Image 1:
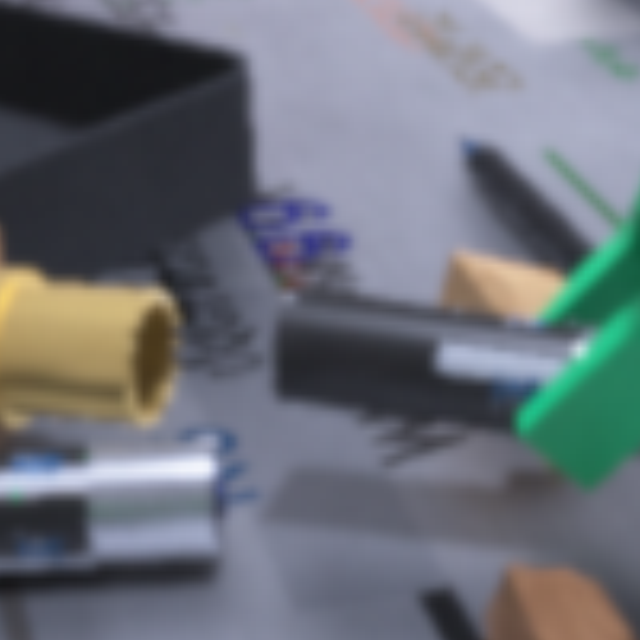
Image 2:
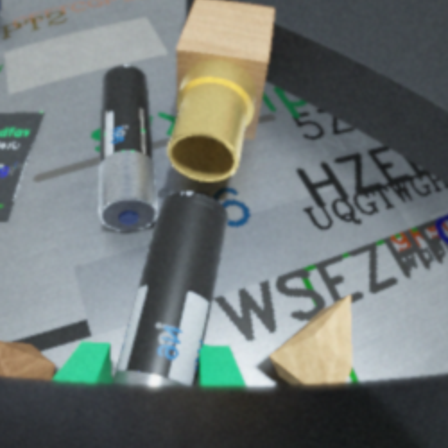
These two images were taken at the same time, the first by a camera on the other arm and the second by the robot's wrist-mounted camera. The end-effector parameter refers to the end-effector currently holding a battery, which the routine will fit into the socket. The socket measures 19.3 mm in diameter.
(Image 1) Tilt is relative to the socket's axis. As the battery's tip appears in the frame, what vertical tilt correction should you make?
Tip tilted down
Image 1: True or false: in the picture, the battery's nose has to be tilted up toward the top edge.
False
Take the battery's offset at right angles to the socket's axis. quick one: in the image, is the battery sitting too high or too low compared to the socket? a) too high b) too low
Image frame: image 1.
a
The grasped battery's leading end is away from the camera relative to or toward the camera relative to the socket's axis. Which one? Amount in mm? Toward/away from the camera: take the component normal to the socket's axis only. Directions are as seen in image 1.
toward, 0.1 mm
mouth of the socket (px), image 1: [154, 358]
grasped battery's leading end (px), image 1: [287, 344]
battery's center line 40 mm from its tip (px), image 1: [539, 380]
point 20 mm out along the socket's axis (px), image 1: [273, 369]
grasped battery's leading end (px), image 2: [194, 211]
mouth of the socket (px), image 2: [202, 158]
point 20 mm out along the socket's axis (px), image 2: [189, 211]
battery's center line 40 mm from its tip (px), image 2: [160, 356]
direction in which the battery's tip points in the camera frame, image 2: [0.21, -0.86, 0.46]
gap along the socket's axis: 21.9 mm
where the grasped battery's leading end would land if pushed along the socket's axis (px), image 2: [208, 151]
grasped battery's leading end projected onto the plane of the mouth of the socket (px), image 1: [156, 333]
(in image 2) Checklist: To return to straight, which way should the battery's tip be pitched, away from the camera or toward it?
The tip should be pitched 2.6° away from the camera.
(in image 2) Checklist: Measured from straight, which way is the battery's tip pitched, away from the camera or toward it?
The tip is pitched 2.6° toward the camera.
